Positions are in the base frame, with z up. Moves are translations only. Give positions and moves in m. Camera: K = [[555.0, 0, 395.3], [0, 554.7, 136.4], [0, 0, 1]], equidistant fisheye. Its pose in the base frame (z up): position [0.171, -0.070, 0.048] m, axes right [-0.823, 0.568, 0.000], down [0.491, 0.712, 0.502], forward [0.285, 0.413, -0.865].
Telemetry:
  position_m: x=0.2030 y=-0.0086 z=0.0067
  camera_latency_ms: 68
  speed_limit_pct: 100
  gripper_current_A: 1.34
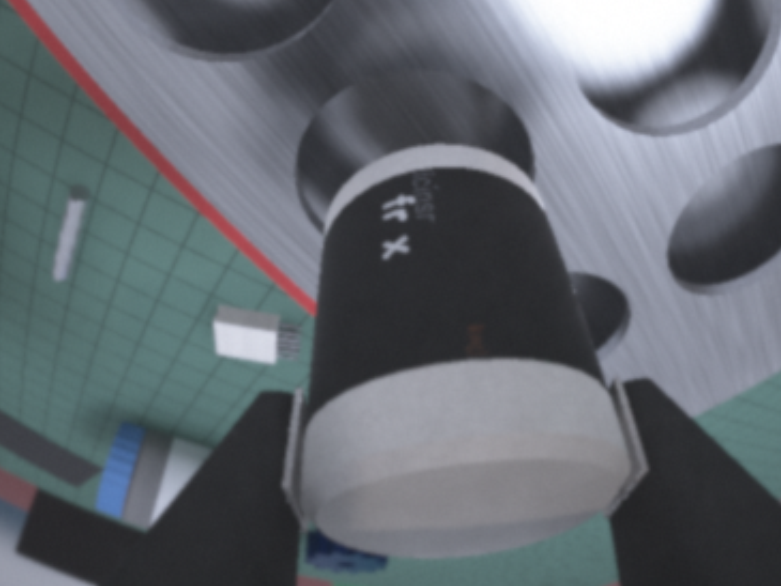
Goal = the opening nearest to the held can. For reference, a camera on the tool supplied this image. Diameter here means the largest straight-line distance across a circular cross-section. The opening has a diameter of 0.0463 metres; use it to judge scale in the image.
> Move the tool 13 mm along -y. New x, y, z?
x=0.2030 y=-0.0216 z=0.0067
